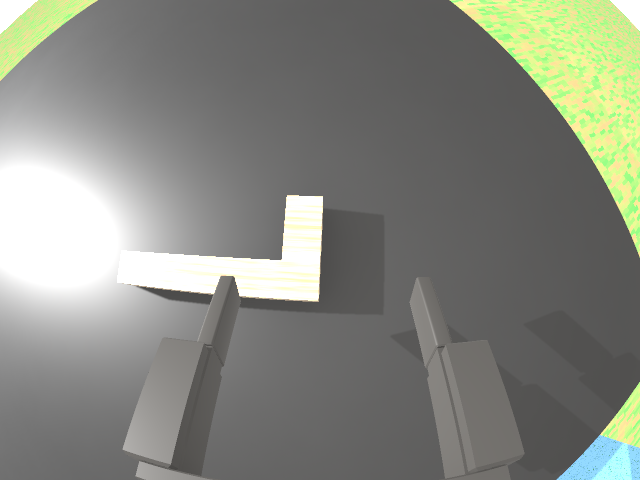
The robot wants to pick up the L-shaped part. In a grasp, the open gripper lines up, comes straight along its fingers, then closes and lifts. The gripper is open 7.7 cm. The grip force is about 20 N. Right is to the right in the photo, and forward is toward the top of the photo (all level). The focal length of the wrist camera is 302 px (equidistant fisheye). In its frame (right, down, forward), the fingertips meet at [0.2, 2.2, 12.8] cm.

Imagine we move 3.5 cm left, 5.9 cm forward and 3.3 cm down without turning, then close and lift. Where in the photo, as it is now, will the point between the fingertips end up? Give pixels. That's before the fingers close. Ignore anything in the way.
[265, 193]

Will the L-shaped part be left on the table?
No.

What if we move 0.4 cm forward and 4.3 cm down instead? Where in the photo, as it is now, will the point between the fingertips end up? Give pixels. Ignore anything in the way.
[325, 289]

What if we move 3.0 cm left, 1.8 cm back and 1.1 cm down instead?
[260, 329]
